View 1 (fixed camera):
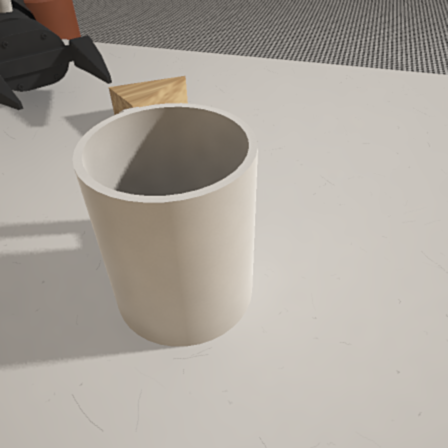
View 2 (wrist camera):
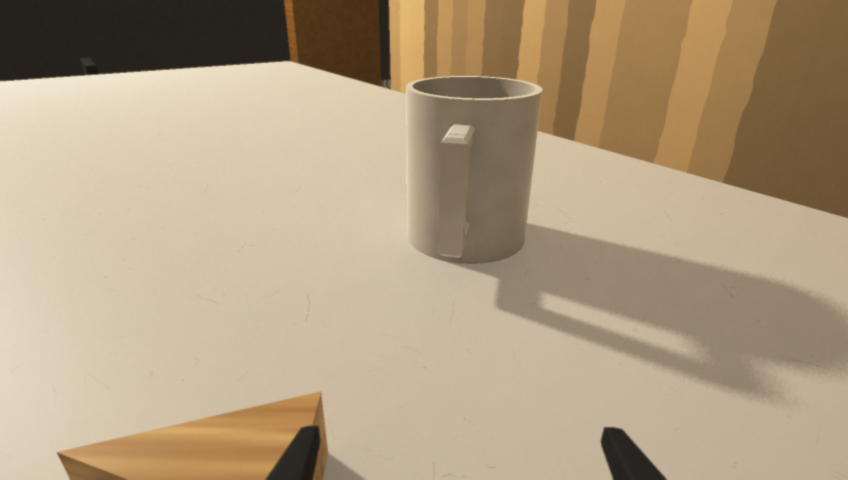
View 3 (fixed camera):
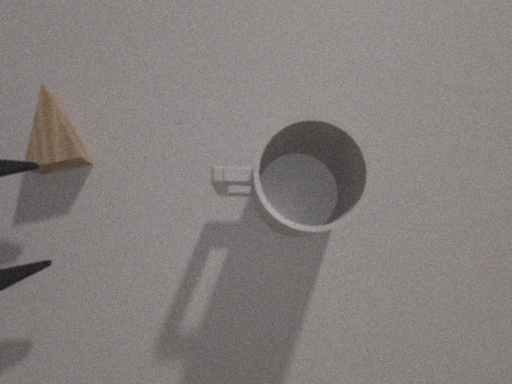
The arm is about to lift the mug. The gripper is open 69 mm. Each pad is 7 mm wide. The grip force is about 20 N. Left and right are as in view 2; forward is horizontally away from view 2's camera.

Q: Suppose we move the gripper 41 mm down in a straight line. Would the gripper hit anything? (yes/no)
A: yes
